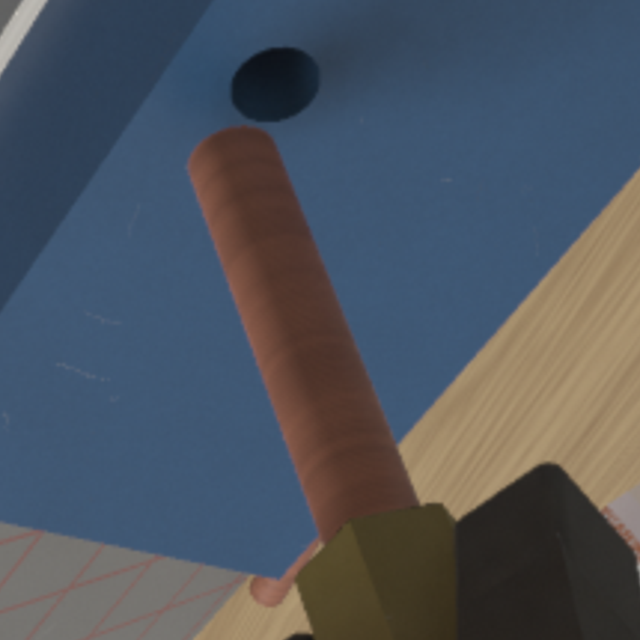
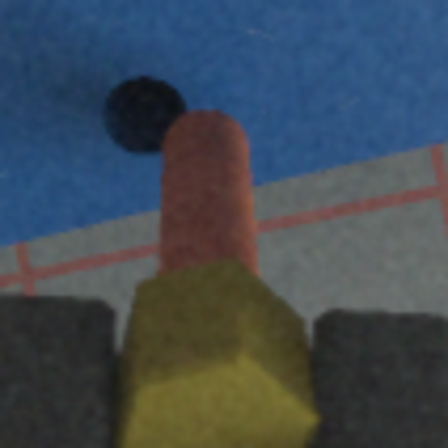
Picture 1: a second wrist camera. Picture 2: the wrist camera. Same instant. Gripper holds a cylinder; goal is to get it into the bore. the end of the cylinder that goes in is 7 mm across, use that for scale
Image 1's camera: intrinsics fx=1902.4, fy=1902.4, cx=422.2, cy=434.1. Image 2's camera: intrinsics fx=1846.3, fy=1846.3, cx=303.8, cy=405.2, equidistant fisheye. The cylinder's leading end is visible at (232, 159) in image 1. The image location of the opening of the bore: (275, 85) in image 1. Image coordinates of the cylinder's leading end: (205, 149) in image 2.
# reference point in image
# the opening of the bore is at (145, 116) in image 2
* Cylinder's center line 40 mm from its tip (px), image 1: (397, 593)
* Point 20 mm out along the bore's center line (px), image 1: (345, 259)
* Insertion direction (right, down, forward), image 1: [-0.29, -0.73, 0.62]
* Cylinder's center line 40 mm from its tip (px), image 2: (210, 363)
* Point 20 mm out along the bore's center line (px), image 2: (129, 223)
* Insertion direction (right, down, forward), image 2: [-0.02, -0.54, 0.84]
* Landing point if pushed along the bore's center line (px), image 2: (207, 126)
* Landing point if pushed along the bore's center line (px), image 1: (219, 121)
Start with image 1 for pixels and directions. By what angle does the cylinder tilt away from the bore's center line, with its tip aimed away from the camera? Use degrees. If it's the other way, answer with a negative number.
-6
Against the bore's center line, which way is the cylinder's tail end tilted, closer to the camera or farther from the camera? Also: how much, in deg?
Farther, 6°
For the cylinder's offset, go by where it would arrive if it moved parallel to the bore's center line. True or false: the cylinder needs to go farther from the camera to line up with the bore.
False
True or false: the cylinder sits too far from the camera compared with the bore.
True
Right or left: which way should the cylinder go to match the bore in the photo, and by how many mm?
Right, 5 mm
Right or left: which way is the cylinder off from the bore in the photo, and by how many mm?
Left, 5 mm
